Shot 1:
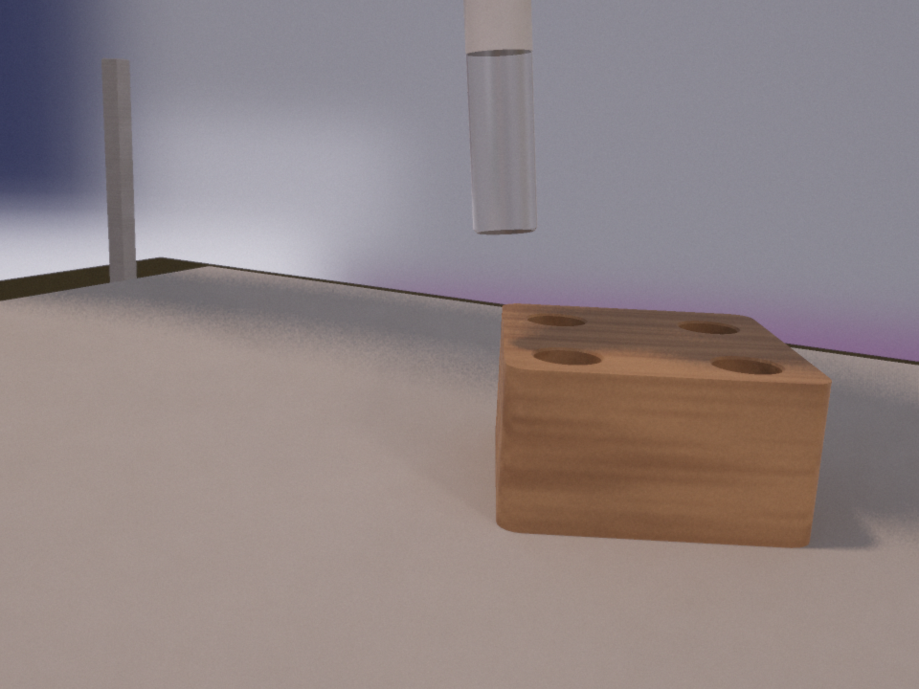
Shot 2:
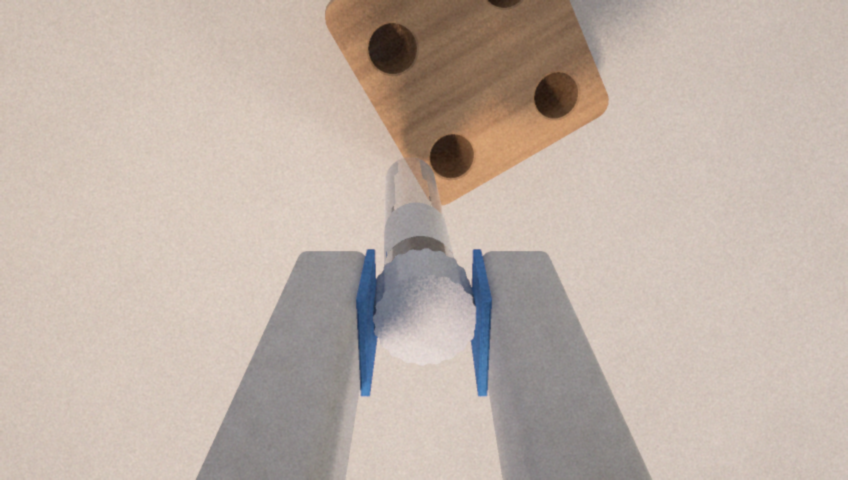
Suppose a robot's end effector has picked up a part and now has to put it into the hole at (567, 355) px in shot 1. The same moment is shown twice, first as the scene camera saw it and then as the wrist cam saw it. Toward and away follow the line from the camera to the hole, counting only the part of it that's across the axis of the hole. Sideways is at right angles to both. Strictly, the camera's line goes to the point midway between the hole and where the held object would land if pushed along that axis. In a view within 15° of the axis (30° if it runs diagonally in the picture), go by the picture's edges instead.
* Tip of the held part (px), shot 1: [505, 232]
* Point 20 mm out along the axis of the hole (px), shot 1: [573, 270]
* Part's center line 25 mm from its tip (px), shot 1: [501, 123]
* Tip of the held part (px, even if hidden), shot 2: [410, 180]
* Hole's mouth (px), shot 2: [452, 156]
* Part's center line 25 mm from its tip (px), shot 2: [413, 209]
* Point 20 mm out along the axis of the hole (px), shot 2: [464, 172]
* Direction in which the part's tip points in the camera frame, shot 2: [-0.06, -0.40, 0.92]
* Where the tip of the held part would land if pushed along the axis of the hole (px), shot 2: [399, 157]
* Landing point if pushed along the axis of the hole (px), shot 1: [499, 343]

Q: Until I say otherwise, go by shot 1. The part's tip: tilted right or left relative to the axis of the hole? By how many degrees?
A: 5° right

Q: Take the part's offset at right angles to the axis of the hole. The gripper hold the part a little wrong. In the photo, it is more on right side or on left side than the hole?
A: Left side

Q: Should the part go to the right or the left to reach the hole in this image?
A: The right

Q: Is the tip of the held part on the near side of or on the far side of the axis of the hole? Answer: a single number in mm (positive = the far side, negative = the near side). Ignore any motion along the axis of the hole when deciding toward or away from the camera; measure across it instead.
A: +8

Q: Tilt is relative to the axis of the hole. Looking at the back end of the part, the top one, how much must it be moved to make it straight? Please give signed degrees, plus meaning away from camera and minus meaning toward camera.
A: -2°

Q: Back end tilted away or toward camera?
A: away

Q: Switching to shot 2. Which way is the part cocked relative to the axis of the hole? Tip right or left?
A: Right

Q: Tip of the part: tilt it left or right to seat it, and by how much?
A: Left by 5°
